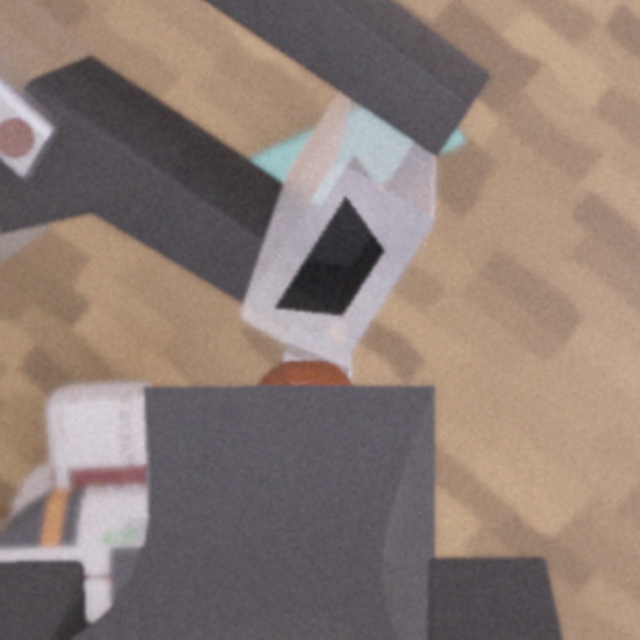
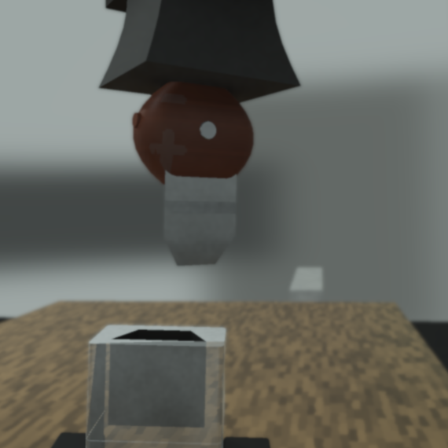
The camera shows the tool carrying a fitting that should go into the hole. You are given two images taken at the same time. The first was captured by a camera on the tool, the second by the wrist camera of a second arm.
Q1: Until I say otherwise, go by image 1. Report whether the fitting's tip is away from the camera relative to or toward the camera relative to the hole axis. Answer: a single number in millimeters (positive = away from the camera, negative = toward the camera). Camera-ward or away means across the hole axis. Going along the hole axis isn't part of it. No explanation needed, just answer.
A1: 4.6
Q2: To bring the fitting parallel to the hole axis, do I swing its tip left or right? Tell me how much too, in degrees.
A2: 0°
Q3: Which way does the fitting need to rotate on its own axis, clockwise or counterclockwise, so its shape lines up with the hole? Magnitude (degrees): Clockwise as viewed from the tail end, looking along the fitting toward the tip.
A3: 32° clockwise
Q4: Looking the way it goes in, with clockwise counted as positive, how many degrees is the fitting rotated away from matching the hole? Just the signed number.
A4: -32
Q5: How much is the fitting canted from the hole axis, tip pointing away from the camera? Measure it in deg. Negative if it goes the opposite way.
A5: 0
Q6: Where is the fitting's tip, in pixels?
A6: x=327, y=364
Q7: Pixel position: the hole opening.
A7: x=336, y=267
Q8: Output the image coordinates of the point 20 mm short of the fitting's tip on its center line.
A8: x=302, y=491
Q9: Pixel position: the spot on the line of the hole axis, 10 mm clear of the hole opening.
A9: x=327, y=314
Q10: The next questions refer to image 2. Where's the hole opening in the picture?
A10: x=161, y=334
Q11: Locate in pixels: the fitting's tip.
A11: x=192, y=264
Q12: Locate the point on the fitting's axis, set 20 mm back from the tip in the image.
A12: x=195, y=132
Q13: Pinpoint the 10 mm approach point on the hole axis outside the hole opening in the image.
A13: x=163, y=266
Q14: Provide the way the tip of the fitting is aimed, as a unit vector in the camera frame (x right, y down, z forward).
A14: [-0.02, 1.00, -0.02]
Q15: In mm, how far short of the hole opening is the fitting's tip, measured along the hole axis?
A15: 10.1 mm
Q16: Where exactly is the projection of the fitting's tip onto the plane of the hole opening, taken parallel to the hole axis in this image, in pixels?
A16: x=190, y=331
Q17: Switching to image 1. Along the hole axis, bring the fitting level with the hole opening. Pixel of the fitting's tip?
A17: x=336, y=314
